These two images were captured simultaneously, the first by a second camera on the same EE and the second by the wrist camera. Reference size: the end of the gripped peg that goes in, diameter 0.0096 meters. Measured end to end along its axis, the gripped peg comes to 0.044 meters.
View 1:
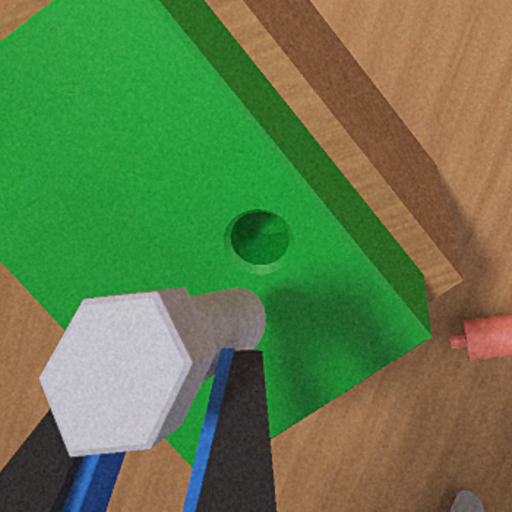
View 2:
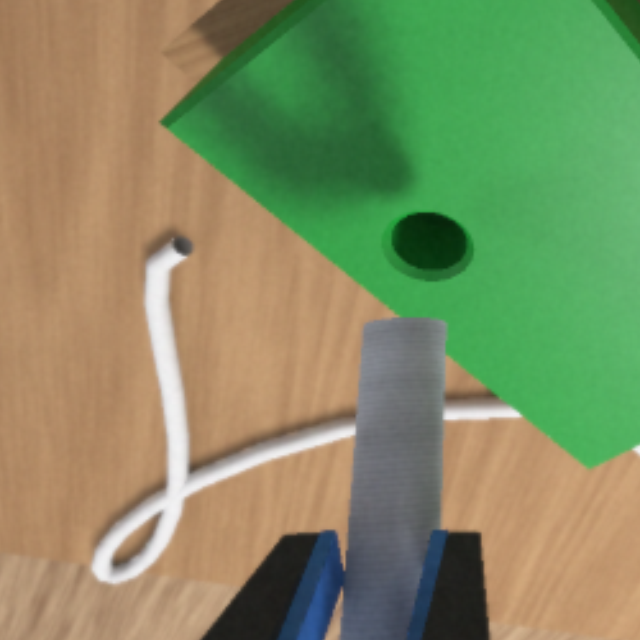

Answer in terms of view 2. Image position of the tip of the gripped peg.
[405, 324]

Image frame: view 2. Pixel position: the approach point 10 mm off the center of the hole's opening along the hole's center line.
[413, 298]

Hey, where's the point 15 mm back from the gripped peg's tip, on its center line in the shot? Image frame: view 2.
[398, 465]

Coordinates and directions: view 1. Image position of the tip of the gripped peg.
[235, 322]

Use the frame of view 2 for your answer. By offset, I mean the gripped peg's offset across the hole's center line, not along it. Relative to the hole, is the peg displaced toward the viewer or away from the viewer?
Toward the viewer

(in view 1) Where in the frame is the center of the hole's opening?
[258, 242]

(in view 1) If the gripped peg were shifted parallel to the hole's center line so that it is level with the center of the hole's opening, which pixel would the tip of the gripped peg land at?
[255, 255]

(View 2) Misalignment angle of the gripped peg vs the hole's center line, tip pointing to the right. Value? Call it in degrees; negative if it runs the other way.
-13

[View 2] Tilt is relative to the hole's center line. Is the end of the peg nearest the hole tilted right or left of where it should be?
left

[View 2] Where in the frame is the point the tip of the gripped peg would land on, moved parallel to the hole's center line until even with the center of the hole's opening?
[431, 232]

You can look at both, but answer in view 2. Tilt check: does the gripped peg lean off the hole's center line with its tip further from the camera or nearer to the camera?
Nearer

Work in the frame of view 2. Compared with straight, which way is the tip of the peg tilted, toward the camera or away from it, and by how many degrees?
Toward the camera, 32°

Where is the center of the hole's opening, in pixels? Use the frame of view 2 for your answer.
[427, 247]

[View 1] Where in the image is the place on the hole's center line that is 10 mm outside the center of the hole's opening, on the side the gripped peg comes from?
[248, 277]
